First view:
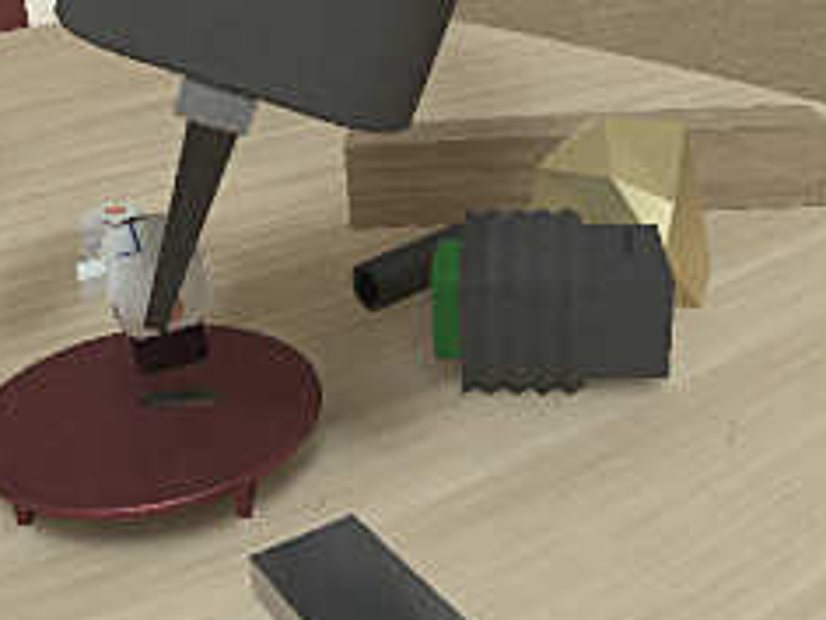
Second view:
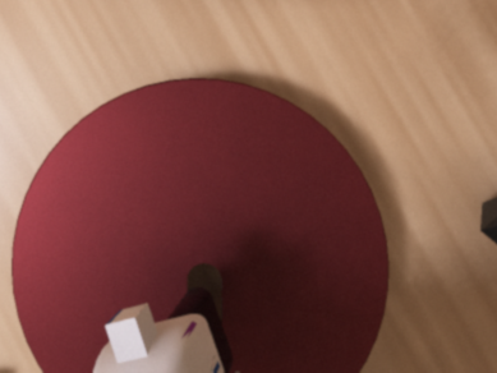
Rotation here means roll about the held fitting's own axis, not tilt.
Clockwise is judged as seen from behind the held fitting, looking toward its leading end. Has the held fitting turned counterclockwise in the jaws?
Yes

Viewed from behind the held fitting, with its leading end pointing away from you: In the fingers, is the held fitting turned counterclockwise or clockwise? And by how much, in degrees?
19.5° counterclockwise

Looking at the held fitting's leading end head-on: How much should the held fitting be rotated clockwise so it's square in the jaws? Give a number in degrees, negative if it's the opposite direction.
-19.5

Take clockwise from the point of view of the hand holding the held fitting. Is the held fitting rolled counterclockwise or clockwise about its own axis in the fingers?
Counterclockwise

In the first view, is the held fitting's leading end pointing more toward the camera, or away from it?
Away
